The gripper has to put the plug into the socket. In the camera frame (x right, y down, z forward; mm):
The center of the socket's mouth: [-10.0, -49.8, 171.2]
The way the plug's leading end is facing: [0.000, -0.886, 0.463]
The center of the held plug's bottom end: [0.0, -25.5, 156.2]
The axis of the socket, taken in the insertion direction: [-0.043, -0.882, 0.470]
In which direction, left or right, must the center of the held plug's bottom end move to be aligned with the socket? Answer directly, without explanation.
Left

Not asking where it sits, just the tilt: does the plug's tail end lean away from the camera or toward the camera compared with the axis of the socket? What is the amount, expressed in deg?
0°

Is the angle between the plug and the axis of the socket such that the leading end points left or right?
Right

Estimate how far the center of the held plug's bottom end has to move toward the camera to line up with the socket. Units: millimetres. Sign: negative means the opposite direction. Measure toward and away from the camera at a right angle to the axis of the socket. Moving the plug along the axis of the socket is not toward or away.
-2
